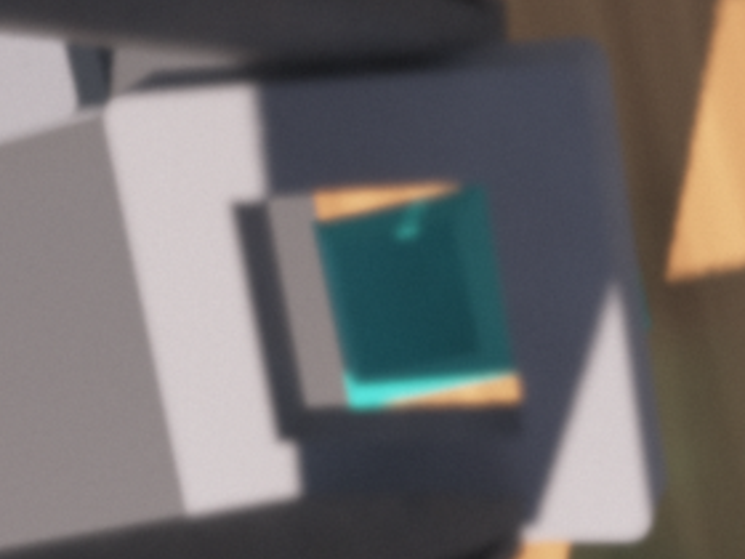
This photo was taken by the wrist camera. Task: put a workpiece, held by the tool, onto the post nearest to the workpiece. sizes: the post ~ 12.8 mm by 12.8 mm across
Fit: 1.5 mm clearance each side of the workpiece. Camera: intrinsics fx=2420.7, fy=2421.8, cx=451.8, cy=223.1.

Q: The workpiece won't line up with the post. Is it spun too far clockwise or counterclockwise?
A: It's spun 9° too far clockwise.

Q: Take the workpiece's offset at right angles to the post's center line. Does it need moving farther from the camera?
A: Yes.

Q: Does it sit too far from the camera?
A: No.

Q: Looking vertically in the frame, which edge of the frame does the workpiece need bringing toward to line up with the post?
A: The bottom edge

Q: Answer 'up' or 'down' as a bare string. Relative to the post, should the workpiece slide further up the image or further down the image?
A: down

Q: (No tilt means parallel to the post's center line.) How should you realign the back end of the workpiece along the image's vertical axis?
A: Tilt it up

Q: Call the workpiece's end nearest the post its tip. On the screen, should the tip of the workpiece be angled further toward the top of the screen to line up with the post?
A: No

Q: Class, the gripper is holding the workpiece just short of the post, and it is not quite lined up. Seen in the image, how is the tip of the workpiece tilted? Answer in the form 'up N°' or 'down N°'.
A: up 17°
